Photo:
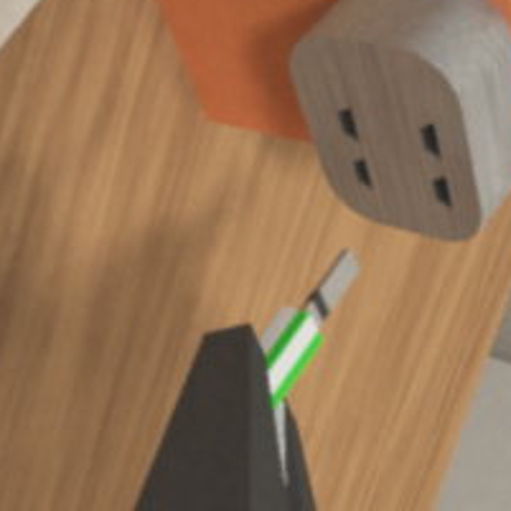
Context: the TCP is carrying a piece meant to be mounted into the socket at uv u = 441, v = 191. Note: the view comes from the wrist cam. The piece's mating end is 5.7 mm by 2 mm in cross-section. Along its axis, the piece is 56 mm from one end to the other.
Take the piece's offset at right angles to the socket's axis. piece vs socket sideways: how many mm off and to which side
4.9 mm, left
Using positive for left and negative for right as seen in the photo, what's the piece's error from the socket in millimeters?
+4.9 mm
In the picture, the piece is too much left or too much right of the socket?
Too much left
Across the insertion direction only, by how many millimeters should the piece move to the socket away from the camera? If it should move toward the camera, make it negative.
-4.5 mm
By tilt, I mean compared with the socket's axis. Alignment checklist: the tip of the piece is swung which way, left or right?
left
